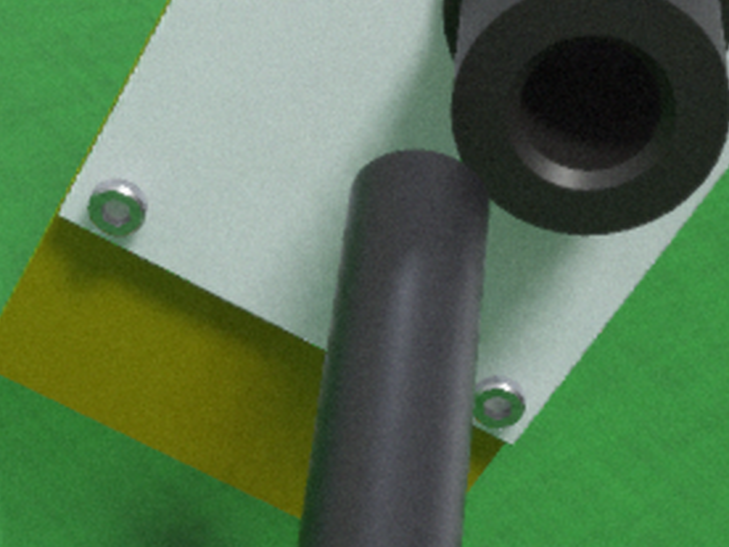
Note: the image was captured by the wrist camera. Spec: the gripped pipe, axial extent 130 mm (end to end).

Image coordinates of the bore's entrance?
(590, 114)
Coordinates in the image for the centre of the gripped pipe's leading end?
(419, 203)
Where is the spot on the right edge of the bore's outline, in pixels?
(662, 117)
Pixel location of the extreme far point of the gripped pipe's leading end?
(418, 255)
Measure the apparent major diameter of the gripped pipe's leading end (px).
141
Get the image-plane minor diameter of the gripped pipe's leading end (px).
104
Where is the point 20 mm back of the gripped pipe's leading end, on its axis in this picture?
(401, 356)
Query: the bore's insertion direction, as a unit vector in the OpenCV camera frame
[0.07, -0.62, 0.78]
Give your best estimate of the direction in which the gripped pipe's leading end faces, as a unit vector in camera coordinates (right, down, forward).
[0.09, -0.77, 0.63]
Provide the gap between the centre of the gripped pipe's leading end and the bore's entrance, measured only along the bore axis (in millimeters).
11
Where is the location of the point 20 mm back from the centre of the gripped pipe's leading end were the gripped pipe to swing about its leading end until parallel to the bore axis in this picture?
(405, 318)
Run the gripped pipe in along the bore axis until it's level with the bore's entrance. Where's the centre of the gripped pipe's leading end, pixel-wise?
(426, 146)
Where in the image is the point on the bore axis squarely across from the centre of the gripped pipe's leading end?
(591, 170)
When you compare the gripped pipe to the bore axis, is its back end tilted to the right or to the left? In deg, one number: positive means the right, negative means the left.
-1
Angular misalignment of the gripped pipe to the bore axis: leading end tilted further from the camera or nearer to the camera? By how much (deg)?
13° nearer
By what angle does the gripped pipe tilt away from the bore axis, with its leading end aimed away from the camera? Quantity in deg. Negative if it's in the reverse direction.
-13
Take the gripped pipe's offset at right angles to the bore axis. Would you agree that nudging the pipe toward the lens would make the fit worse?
No
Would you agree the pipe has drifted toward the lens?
No
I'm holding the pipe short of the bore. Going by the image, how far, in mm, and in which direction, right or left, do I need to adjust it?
16 mm, right
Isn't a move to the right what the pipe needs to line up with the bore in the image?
Yes
